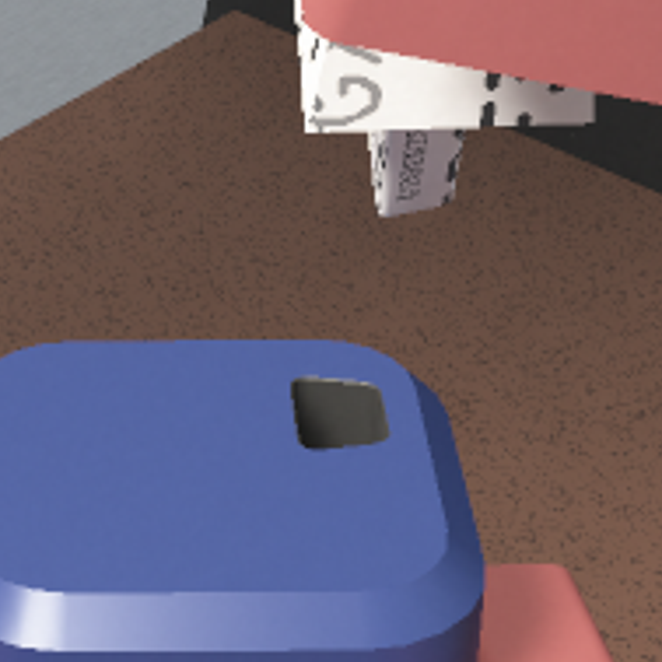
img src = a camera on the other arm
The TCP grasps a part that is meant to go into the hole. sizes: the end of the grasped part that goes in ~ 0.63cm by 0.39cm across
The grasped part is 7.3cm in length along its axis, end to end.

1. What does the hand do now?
Swing the part's back end 2.3° left and 28.5° away from the camera, pivoting on its tip. Move the part 2.9 mm left. Then slide it straight in.
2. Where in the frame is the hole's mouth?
[339, 412]
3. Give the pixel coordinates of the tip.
[410, 166]
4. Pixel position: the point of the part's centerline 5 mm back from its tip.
[418, 108]
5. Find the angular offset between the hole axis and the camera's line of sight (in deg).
57.3
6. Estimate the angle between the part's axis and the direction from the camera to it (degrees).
34.8
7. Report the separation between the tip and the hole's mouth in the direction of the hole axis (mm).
14.8
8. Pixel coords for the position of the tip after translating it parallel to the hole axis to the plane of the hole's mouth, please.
[394, 411]
